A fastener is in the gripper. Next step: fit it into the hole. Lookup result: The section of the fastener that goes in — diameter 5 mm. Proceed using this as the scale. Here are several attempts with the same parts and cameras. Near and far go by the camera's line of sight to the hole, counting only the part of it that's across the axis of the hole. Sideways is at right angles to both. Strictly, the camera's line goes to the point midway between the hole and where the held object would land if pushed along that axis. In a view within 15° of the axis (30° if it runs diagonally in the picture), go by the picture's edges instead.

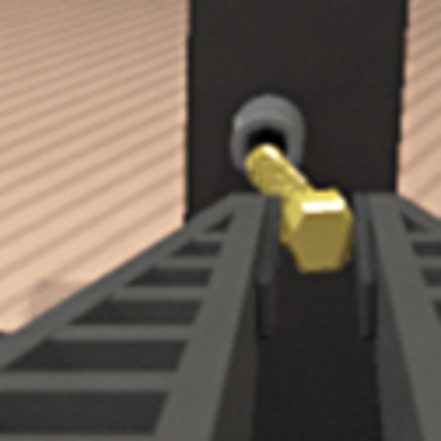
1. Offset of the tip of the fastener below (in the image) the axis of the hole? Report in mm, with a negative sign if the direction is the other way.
-3.8
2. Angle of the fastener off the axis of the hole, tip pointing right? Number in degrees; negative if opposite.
-15
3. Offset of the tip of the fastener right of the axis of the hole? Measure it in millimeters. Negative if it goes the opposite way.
+0.6
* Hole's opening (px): (267, 149)
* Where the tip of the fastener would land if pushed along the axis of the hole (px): (271, 123)

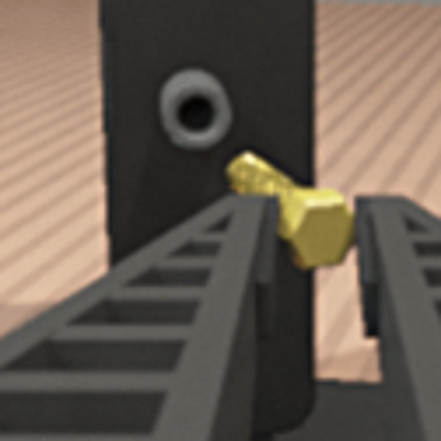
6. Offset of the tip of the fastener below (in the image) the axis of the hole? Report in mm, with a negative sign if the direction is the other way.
+0.5
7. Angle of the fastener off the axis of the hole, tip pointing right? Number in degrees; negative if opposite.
-12
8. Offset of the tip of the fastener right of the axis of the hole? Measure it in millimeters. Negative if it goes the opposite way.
+4.0
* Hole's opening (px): (197, 116)
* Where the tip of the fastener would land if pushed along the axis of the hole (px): (224, 119)

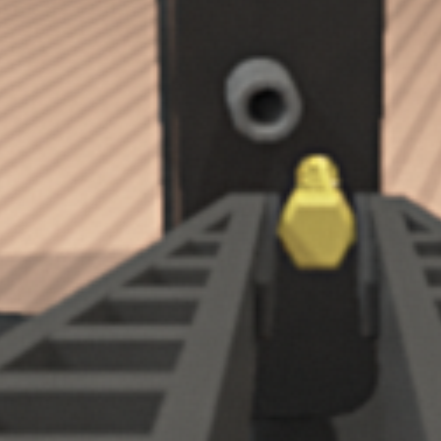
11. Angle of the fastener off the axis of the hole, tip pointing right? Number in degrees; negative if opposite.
+5
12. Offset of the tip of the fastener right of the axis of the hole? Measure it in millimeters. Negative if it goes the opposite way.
+2.9
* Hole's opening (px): (266, 110)
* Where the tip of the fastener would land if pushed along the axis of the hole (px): (287, 108)

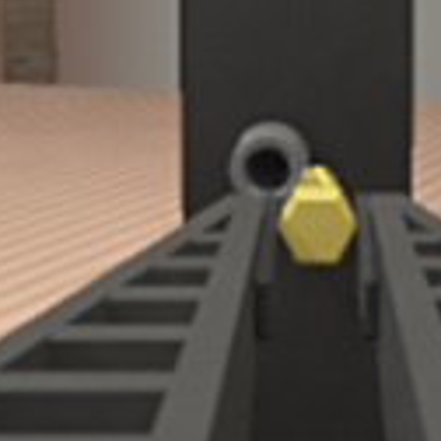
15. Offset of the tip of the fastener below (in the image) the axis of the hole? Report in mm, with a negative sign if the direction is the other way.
+0.9
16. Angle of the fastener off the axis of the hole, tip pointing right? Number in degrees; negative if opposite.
0
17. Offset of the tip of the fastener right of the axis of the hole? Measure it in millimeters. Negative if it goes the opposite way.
+6.4
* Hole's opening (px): (268, 172)
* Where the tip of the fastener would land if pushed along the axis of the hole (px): (317, 178)

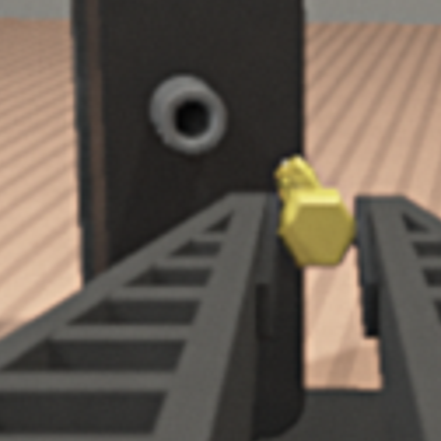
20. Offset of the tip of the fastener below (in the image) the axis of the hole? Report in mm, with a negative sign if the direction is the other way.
+0.9
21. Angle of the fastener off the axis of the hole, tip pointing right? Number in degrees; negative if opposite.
+7
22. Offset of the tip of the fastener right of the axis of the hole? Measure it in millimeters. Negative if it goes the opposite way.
+8.0
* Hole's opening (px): (193, 121)
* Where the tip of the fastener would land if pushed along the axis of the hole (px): (246, 125)

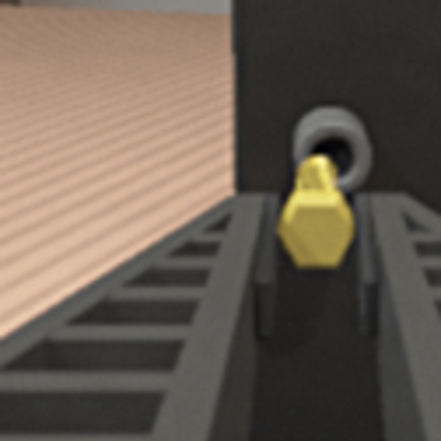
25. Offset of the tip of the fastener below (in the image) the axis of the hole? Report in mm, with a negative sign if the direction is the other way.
+0.1
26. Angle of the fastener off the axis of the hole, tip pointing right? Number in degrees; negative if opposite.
+2
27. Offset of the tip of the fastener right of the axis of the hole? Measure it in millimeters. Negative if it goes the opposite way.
-2.4
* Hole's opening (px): (333, 160)
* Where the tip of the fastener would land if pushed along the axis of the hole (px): (315, 161)
